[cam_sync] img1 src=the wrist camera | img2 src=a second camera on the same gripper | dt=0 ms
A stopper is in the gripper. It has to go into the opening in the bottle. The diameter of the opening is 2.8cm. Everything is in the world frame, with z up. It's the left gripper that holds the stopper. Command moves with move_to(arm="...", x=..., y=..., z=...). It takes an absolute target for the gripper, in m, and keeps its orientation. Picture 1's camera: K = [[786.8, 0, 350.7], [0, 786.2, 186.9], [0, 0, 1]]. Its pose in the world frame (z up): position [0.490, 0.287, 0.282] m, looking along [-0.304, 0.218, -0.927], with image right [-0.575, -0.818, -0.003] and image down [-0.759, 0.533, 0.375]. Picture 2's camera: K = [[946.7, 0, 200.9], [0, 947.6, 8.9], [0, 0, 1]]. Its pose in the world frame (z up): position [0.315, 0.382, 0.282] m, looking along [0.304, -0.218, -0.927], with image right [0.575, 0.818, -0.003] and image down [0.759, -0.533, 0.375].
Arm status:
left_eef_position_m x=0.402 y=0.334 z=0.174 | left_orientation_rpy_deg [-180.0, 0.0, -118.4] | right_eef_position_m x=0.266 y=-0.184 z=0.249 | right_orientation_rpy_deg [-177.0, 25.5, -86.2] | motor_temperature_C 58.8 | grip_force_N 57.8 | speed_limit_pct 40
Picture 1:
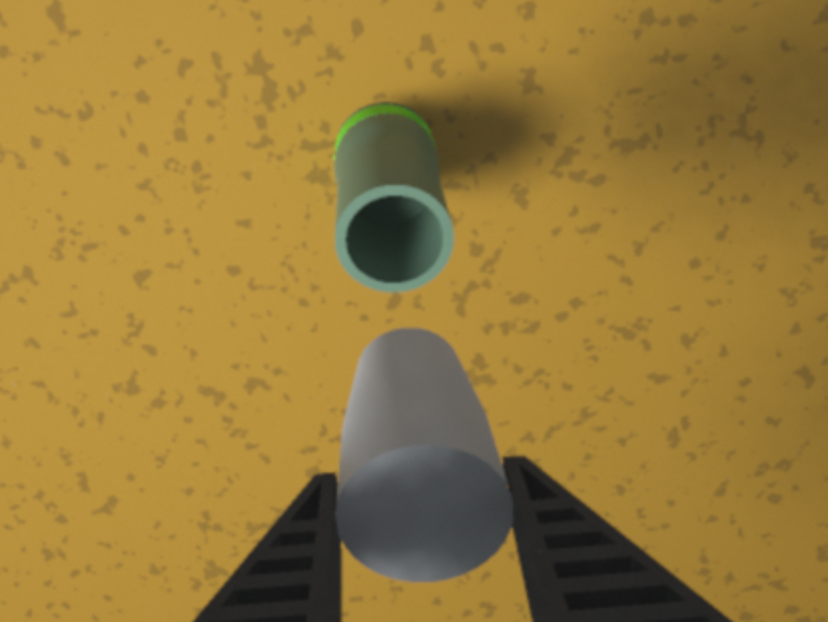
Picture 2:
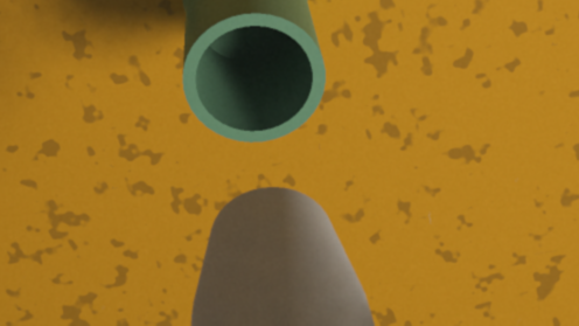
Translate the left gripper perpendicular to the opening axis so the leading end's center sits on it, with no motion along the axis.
move_to(arm="left", x=0.402, y=0.334, z=0.174)
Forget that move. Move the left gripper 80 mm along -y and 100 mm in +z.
move_to(arm="left", x=0.402, y=0.254, z=0.274)
